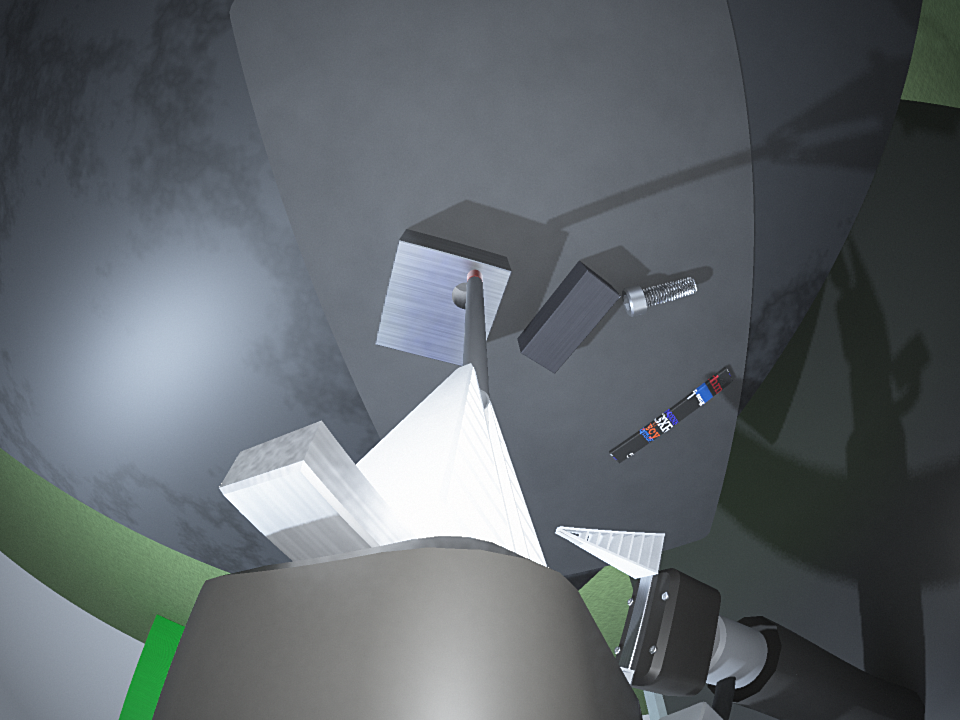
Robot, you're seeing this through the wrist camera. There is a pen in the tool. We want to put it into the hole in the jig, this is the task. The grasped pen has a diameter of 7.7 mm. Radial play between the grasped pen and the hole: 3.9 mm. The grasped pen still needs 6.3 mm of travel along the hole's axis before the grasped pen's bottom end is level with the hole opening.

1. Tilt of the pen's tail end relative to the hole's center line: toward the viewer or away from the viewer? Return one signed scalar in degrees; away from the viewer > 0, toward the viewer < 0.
0
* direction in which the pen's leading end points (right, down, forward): [-0.01, -0.51, 0.86]
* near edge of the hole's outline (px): [465, 282]
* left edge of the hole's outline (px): [451, 296]
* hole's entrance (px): [466, 296]
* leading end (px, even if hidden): [474, 276]
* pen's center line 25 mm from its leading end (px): [474, 293]

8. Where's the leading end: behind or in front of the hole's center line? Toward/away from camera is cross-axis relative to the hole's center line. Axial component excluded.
in front

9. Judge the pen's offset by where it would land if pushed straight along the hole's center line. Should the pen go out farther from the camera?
Yes
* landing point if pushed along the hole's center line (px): [474, 272]

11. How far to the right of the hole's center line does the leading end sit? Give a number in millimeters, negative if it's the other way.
+4.8

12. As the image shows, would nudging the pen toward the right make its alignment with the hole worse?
Yes

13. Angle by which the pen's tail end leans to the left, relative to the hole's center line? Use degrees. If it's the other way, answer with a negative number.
+1

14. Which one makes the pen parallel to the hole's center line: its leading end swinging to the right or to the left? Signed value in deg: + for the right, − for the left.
-1
